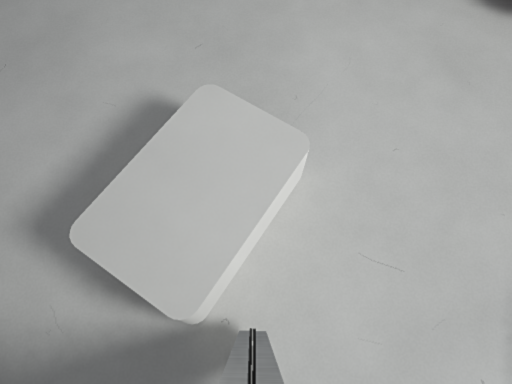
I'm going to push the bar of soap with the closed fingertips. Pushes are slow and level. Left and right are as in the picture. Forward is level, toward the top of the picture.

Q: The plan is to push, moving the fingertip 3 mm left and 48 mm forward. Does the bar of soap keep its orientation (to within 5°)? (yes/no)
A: no

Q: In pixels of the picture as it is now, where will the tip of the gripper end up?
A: (244, 209)

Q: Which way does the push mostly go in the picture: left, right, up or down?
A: up

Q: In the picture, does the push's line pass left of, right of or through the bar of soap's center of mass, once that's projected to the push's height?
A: Right of it
